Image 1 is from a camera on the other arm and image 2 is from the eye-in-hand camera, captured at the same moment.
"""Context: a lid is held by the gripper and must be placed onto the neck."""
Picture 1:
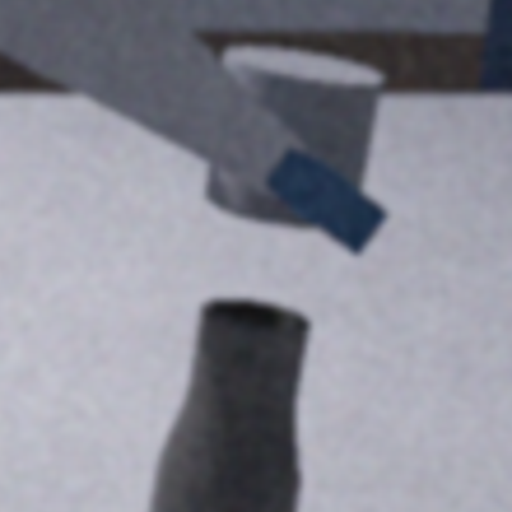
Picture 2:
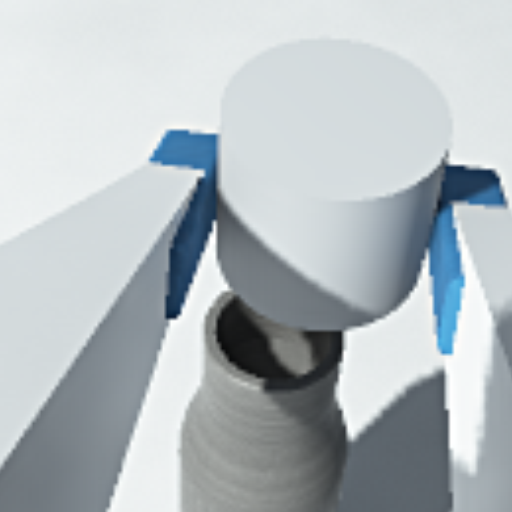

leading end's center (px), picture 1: (279, 210)
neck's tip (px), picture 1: (256, 313)
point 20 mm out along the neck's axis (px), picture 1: (278, 179)
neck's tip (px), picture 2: (274, 331)
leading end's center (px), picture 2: (319, 249)
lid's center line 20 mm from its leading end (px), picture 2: (336, 117)
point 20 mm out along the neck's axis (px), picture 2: (284, 222)
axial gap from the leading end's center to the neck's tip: 16.4 mm
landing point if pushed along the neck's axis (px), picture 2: (308, 336)
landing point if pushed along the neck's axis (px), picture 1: (261, 320)
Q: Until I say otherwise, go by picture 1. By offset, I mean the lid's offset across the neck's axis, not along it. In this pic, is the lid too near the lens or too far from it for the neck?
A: Too near
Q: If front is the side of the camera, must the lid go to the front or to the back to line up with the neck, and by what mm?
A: To the back, 4.0 mm.
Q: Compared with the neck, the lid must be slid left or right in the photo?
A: Left
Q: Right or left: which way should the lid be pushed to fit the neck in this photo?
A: It should be pushed to the left.
